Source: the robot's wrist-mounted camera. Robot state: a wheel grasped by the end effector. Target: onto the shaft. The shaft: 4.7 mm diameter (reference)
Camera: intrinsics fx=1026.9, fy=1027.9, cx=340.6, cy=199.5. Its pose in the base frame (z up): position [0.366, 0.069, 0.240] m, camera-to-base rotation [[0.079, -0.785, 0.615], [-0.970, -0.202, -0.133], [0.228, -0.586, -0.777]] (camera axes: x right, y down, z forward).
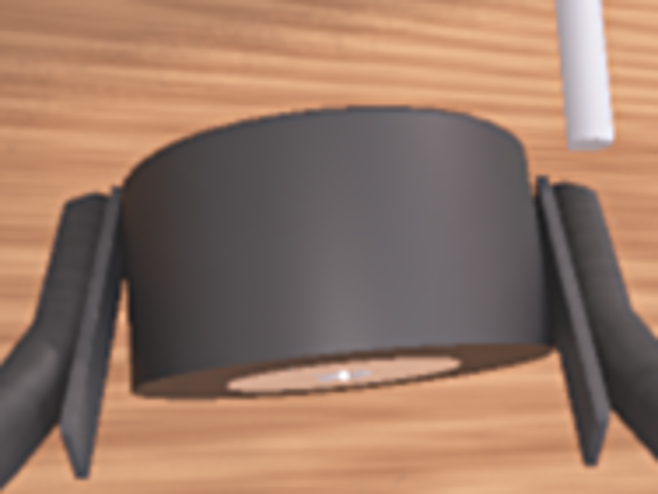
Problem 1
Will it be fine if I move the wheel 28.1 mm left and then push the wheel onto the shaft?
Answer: Not yet. That move goes the wrong way. Tilt the wheel's back end 4° left, pivoting on its leading end. Shift the wheel 28.1 mm right. Then slide it straight on.

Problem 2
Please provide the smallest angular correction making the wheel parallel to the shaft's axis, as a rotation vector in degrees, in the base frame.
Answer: [2, -1, -4]

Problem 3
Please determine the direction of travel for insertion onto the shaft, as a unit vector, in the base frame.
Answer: [0.91, 0.18, 0.36]

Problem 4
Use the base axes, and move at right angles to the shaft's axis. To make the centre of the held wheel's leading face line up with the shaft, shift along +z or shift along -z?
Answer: +z

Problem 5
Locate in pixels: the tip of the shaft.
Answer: (589,144)

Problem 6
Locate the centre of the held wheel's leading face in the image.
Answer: (324,173)

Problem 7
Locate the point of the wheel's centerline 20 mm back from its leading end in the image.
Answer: (342,360)

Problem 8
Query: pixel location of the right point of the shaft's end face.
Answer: (612,143)

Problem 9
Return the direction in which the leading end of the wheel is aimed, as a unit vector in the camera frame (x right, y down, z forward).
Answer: [-0.10, -0.96, 0.26]

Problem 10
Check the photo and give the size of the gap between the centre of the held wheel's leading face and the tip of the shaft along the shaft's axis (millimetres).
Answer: 1.6 mm

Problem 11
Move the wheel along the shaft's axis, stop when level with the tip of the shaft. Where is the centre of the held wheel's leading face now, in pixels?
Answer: (324,159)

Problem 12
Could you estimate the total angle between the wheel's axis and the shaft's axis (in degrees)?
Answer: 4°
